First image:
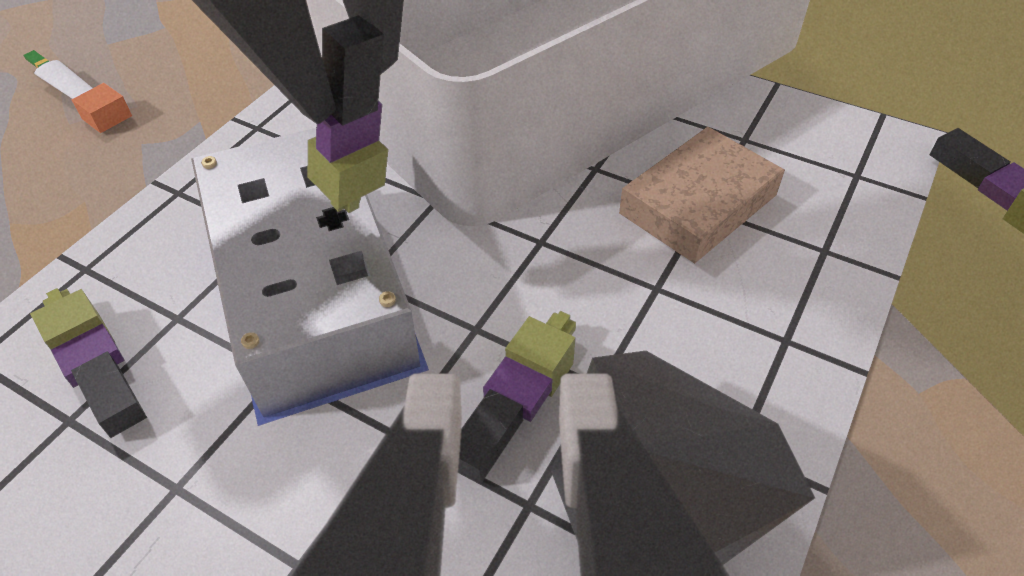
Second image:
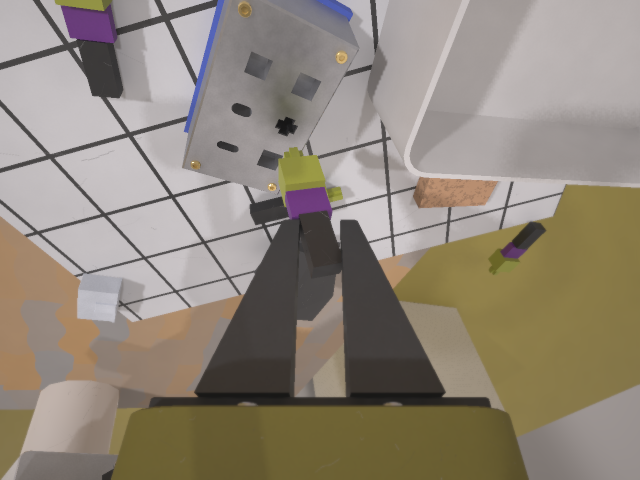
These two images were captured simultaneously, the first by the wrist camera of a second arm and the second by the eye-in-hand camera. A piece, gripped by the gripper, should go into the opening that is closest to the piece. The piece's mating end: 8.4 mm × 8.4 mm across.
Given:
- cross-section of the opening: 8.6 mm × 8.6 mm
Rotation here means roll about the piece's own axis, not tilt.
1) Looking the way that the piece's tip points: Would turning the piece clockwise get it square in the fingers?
No
